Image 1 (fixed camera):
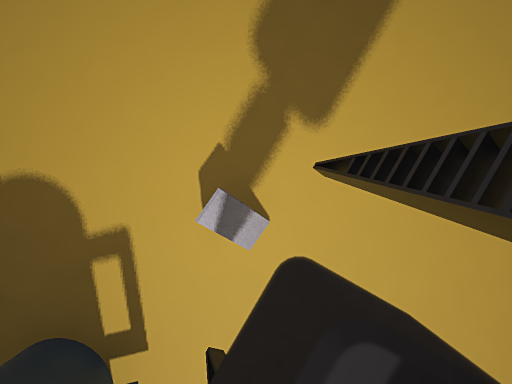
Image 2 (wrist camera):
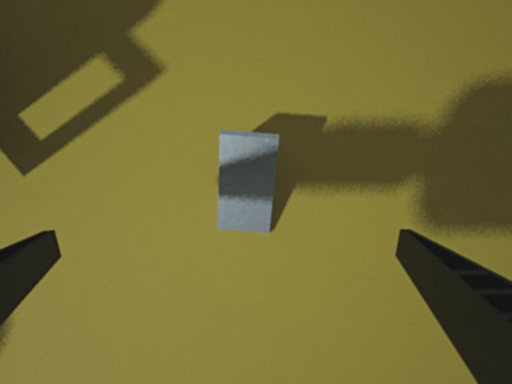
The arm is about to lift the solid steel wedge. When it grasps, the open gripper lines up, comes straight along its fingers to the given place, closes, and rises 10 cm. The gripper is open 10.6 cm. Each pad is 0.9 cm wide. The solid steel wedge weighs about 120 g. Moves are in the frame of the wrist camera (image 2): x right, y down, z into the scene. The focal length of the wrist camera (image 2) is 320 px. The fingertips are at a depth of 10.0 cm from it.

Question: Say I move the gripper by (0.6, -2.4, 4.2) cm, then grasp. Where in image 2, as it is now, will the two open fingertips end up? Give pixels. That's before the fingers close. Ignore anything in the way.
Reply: (131, 173) and (369, 172)

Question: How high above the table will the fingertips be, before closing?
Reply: 1.5 cm

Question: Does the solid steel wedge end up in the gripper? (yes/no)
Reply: yes
